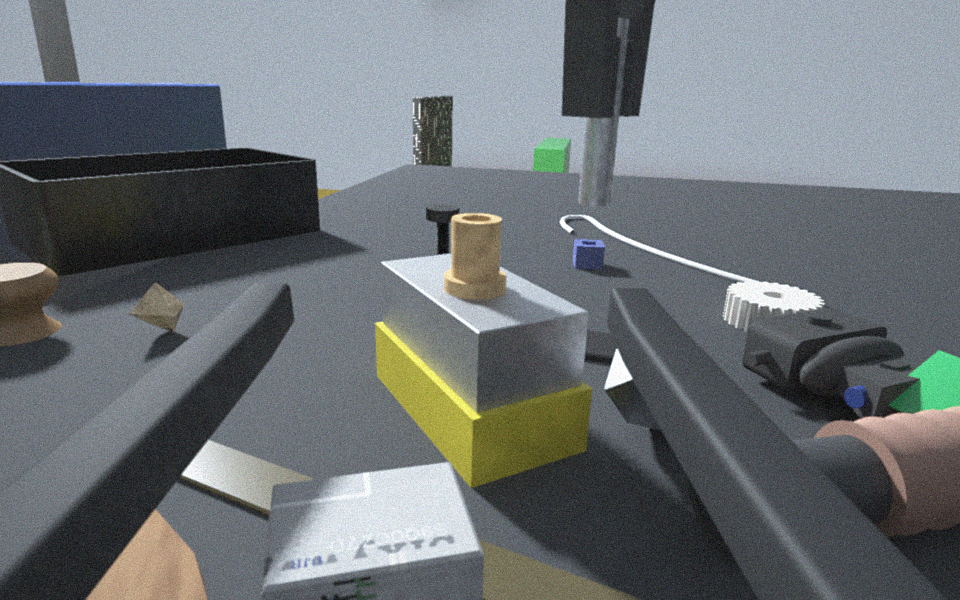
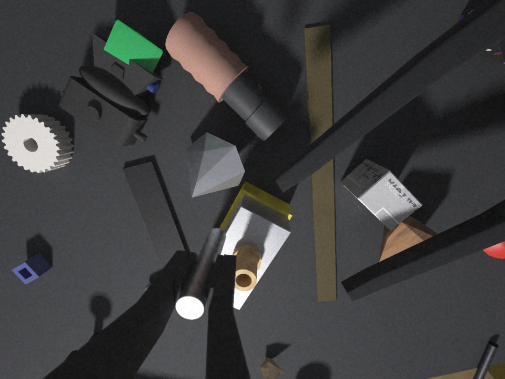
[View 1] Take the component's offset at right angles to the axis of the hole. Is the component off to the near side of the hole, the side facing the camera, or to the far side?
near
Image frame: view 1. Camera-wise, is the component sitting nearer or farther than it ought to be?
nearer
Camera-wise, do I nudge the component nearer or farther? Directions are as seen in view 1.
farther
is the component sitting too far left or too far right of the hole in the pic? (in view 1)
too far right
